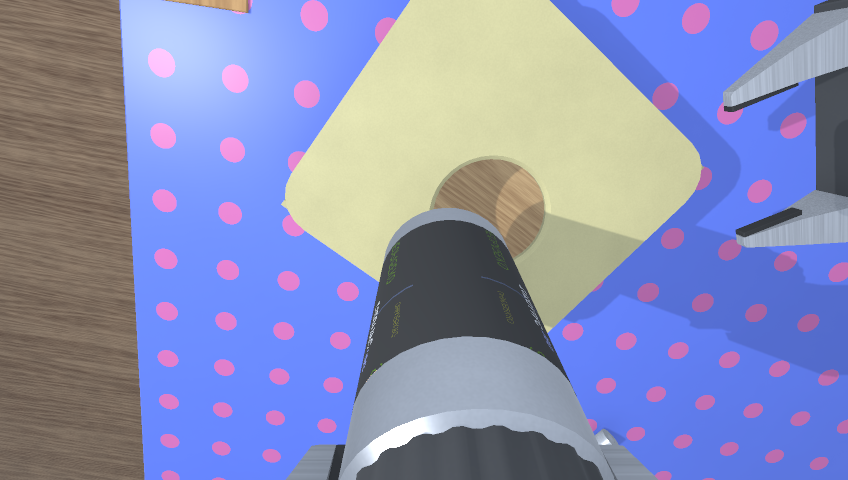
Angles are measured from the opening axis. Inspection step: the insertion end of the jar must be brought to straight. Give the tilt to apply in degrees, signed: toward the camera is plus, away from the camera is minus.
-3°

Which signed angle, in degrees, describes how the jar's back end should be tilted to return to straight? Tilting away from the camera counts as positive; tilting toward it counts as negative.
-3°

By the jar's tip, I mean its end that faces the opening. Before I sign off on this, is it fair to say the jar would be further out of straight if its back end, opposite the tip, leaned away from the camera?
Yes

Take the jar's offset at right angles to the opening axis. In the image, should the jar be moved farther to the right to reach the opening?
Yes

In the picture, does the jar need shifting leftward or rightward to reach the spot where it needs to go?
It needs shifting rightward.

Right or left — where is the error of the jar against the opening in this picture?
Left

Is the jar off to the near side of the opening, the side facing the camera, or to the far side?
far

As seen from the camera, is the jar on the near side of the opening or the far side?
far

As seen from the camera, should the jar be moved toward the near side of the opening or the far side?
near
